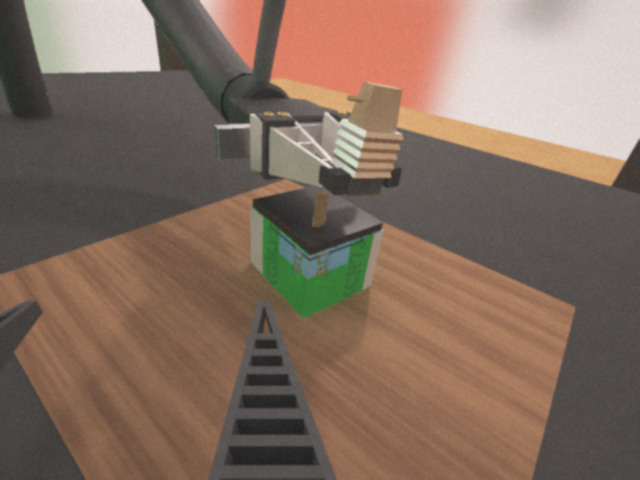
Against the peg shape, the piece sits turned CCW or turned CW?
CW
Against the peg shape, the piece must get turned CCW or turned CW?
CCW
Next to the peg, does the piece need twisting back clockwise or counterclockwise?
counterclockwise
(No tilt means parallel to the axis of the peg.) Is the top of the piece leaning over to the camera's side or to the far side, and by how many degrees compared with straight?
To the far side, 3 degrees.
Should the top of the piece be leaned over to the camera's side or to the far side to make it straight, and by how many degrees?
To the camera's side, 3 degrees.
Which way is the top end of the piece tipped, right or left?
It's tipped right.
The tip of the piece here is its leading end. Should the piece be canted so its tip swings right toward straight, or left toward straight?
Right
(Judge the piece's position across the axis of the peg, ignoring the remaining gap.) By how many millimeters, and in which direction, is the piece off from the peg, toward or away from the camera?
18.5 mm toward the camera
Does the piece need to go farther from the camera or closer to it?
Farther from the camera, by 18.5 mm.
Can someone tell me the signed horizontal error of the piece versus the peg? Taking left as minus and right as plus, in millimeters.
+17.1 mm
